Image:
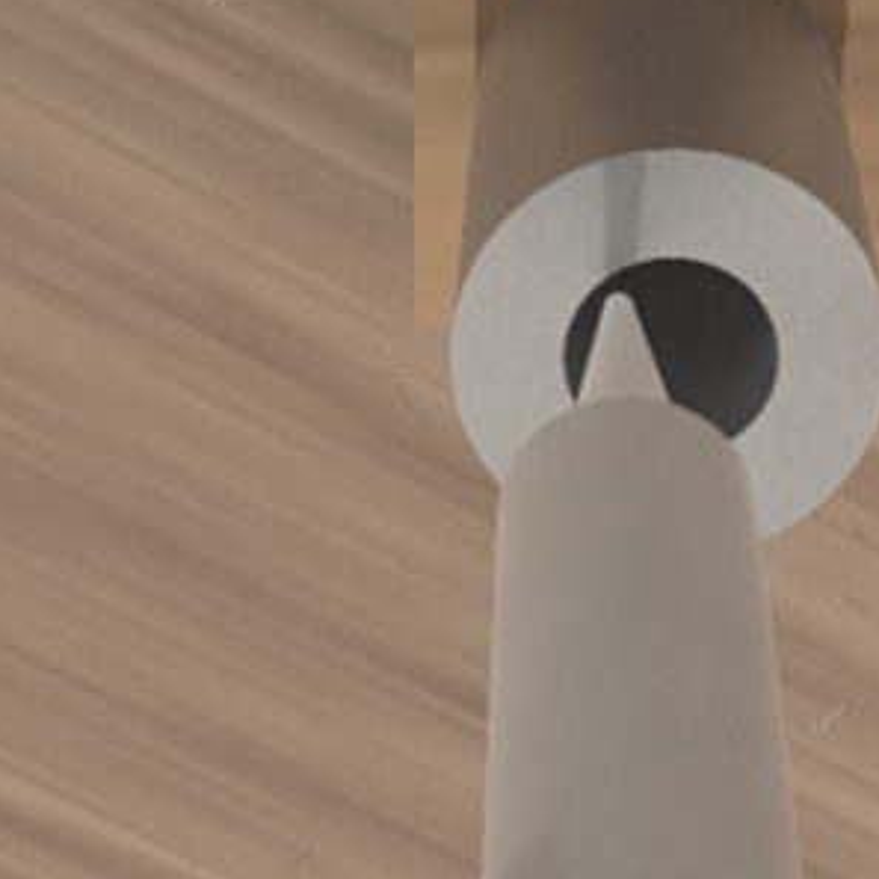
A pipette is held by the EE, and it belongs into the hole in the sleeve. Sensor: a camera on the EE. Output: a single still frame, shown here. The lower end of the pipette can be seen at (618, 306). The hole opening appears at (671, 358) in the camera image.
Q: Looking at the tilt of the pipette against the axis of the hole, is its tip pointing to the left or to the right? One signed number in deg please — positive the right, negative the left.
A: -0.4

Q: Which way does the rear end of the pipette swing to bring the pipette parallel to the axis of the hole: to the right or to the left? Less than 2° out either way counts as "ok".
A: ok

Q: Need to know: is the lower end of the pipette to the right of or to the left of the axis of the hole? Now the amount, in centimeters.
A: Left, 0.3 cm

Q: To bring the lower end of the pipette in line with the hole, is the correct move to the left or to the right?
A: Right

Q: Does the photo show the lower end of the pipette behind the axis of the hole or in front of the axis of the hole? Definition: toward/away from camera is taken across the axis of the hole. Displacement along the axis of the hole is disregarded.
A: In front

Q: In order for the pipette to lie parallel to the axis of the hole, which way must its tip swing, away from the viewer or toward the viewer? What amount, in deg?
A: Away, 0.2°

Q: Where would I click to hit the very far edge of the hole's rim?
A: (674, 457)

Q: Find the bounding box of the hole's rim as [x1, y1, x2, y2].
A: [563, 257, 779, 457]

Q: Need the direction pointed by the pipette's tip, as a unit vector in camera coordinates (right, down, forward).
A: [-0.01, -0.34, 0.94]

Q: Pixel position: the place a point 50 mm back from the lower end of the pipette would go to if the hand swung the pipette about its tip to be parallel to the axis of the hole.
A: (627, 705)

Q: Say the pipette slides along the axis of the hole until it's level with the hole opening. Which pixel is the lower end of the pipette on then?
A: (618, 305)
